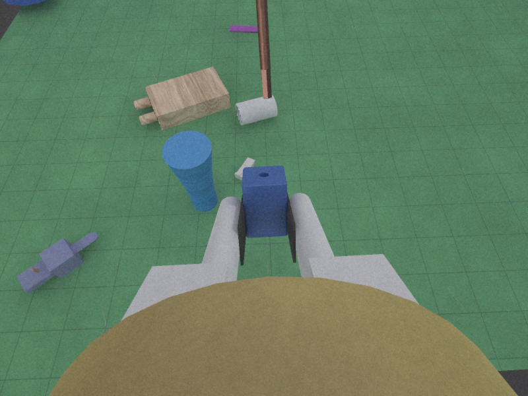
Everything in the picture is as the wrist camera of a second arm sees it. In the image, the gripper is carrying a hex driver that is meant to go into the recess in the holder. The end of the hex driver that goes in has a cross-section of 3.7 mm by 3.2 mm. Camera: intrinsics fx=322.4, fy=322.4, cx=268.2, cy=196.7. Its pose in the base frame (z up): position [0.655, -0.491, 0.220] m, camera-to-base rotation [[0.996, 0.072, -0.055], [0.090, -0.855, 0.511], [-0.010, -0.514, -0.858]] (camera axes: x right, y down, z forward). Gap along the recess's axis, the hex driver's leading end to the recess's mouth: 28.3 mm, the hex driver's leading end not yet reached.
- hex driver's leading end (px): (267, 97)
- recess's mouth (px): (263, 174)
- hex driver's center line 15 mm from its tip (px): (264, 53)
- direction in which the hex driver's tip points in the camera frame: [0.06, 0.86, 0.51]
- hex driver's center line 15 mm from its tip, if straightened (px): (265, 53)
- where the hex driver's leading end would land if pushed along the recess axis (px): (270, 168)
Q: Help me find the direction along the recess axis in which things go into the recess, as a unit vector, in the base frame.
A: [0.07, -0.49, -0.87]
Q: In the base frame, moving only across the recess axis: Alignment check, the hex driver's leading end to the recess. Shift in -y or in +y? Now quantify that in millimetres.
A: 5.8 mm -y
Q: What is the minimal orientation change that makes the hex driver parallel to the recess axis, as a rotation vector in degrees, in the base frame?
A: [-2, 1, -1]
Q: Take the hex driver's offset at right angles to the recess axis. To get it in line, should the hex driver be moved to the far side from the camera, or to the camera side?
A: To the camera side, 6.3 mm.
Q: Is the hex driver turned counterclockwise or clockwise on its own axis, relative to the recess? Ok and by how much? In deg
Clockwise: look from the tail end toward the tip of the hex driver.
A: Can't tell exactly from this view: somewhere between 13° clockwise and 34° counterclockwise. I'd look again from closer, or from another side.
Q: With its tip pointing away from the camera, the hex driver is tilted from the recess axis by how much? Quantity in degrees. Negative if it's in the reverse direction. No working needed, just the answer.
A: 1
